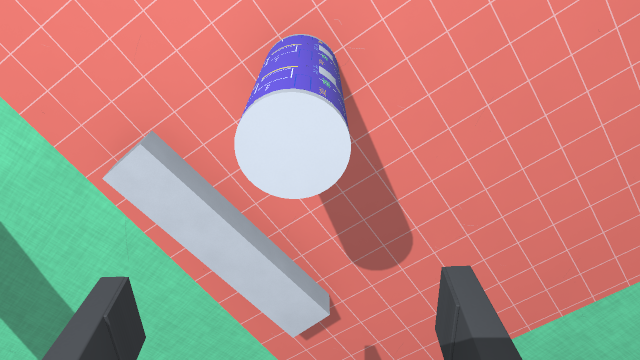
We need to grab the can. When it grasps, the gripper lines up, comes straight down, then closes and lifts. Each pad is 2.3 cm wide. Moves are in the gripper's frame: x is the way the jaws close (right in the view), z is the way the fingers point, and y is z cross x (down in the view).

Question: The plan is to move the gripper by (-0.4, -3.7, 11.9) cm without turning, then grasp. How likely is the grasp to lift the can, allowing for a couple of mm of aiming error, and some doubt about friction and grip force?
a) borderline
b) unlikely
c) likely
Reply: b

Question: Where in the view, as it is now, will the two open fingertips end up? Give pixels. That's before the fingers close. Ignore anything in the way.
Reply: (198, 71) and (378, 65)
